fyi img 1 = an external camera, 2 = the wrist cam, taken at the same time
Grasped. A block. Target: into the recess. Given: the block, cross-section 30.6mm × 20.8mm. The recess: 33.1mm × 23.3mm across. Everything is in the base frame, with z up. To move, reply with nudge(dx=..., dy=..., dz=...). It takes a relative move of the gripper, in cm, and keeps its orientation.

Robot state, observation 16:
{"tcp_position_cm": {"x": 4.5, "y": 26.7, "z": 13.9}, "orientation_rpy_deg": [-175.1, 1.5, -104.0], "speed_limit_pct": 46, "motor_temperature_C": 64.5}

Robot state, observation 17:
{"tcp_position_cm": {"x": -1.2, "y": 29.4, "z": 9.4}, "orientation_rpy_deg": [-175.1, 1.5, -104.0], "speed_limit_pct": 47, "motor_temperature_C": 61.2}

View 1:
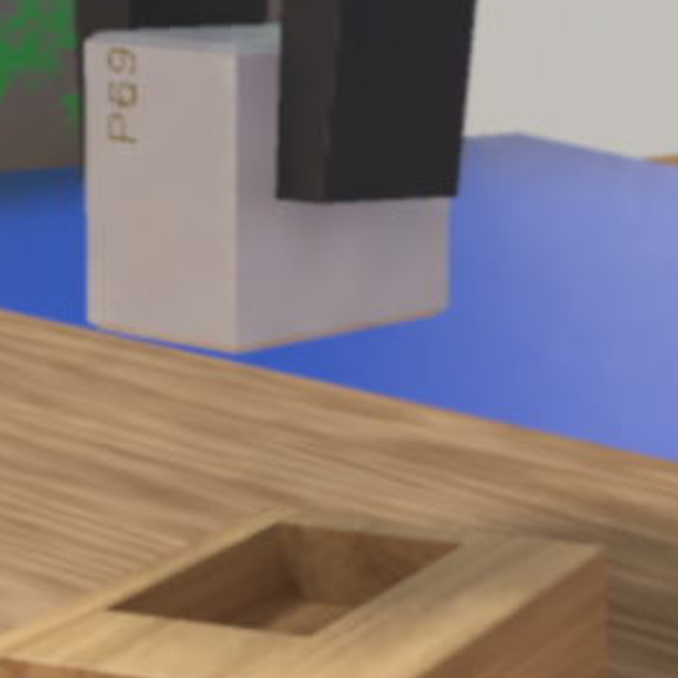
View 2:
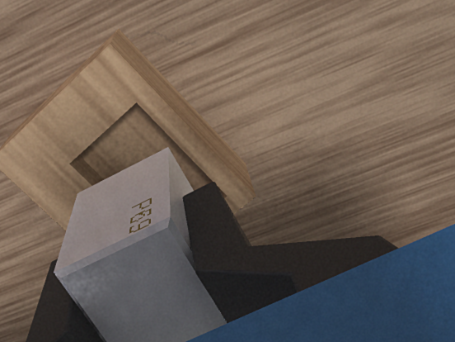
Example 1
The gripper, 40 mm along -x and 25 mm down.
nudge(dx=-4.0, dy=0.0, dz=-2.5)
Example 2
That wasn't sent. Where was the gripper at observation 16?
{"x": 4.5, "y": 26.7, "z": 13.9}
